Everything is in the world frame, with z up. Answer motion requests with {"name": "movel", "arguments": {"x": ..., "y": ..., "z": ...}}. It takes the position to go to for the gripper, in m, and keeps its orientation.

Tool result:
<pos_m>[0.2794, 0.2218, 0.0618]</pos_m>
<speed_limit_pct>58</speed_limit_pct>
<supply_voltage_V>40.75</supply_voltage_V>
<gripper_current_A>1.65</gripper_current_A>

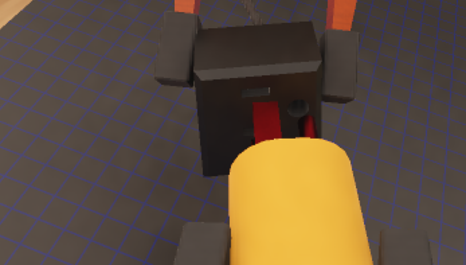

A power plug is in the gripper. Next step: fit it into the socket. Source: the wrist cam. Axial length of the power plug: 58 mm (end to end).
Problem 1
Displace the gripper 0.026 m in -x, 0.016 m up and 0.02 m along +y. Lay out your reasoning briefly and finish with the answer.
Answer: Now at [0.2794, 0.2218, 0.0618]
Move by [-0.0260, 0.0200, 0.0160]
x: 0.2794 - 0.0260 = 0.2534
y: 0.2218 + 0.0200 = 0.2418
z: 0.0618 + 0.0160 = 0.0778
Answer: {"name": "movel", "arguments": {"x": 0.2534, "y": 0.2418, "z": 0.0778}}
